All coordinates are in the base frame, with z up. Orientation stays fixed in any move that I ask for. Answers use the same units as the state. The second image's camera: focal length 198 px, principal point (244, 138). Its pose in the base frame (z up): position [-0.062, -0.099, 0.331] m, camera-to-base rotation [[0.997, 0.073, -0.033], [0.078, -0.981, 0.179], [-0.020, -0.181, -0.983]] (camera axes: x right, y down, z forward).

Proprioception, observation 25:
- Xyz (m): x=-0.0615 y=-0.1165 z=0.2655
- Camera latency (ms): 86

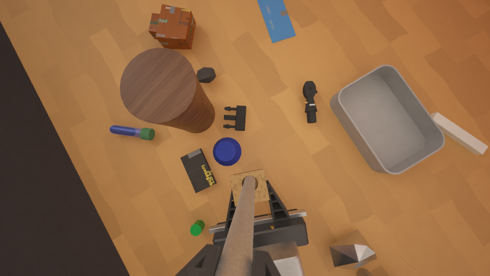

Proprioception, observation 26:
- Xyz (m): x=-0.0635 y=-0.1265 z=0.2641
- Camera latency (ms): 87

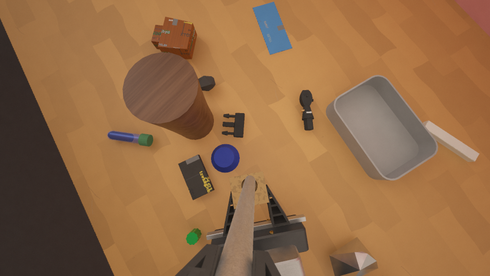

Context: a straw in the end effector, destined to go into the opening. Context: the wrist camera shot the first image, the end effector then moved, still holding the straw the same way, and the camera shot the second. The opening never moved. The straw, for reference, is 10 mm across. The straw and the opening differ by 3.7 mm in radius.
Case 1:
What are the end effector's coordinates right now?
x=-0.0635 y=-0.1265 z=0.2641
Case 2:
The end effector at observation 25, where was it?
x=-0.0615 y=-0.1165 z=0.2655
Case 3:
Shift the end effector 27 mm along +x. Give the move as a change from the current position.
x=0.0270 y=0.0000 z=0.0000
